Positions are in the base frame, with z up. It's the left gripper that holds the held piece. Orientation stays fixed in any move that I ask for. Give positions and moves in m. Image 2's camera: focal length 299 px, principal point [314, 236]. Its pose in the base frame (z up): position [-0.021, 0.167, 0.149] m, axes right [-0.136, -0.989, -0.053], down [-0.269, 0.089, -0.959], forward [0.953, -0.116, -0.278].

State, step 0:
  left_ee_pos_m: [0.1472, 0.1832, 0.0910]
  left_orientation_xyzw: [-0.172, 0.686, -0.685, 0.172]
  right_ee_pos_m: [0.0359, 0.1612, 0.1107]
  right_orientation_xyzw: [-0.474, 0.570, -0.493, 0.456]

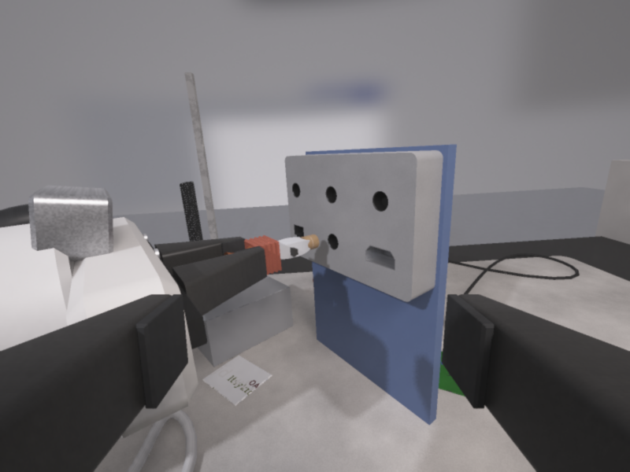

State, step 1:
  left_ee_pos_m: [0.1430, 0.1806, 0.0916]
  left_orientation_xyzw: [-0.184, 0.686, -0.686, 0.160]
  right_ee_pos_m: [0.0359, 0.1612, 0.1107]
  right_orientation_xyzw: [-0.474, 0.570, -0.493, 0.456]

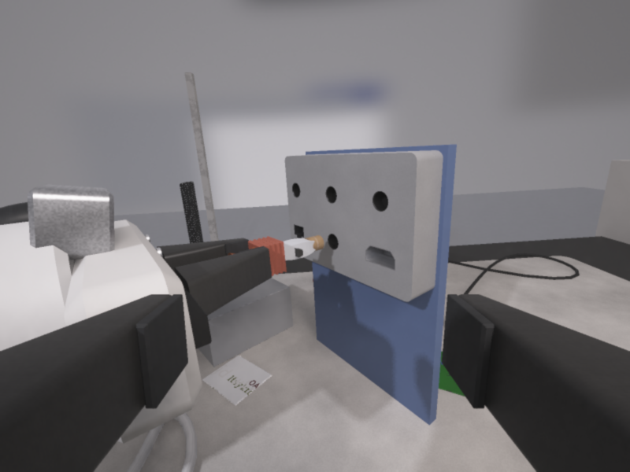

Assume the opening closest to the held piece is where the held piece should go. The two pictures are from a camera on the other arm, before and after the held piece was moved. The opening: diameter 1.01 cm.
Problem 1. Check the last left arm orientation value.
[-0.184, 0.686, -0.686, 0.160]

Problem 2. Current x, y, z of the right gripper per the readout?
[0.0359, 0.1612, 0.1107]
